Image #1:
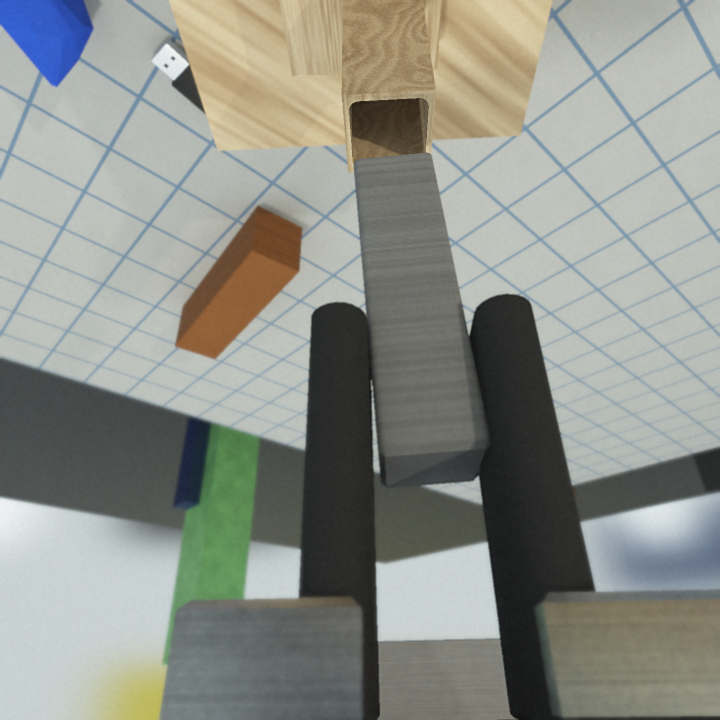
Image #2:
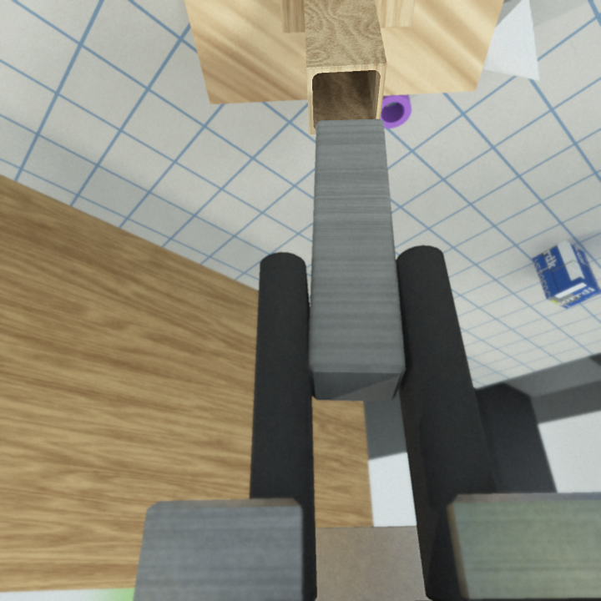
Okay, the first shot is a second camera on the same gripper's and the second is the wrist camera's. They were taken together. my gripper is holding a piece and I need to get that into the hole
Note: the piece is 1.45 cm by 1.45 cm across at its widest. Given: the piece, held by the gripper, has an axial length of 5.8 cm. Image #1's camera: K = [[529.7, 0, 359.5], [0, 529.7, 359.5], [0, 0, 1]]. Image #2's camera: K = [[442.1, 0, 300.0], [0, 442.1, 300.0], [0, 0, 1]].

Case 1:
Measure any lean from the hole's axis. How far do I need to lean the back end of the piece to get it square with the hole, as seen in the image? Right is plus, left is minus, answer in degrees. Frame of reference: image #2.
3°
